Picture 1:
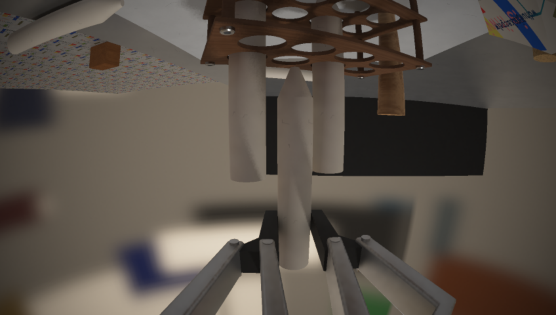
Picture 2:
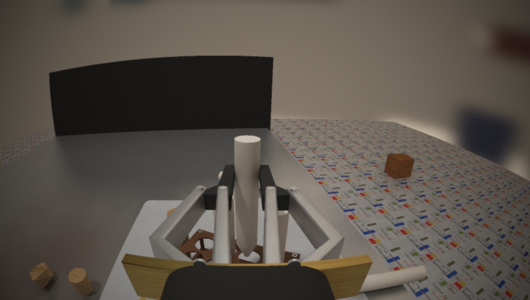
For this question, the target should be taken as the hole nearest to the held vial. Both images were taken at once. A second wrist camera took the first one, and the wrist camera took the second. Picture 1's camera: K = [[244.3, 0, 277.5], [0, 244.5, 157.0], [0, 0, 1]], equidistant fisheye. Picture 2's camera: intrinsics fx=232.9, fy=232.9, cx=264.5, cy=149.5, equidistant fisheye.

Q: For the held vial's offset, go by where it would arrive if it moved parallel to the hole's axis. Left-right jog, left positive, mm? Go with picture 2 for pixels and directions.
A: -2.2 mm
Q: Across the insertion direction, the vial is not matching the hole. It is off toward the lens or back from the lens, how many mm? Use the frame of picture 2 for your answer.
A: Toward the lens, 2.9 mm.
